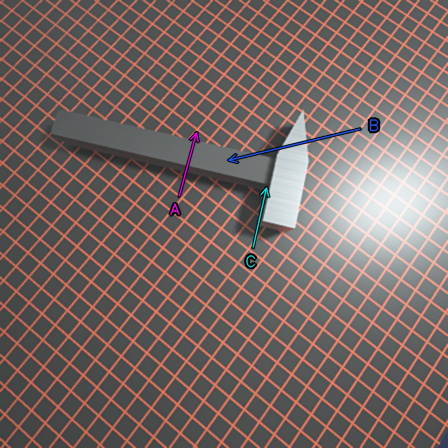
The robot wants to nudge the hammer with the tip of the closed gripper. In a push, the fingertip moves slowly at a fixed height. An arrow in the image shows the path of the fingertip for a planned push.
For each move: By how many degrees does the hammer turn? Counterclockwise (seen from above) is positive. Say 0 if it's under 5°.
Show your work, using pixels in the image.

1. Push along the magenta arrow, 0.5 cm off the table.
Center of mass: (271, 177)
Path: (179, 196) to (196, 132)
Looking along the push, its line passes 6.2 cm left of the center of mass.
Pushing on the left turns it clockwise.
Answer: -32
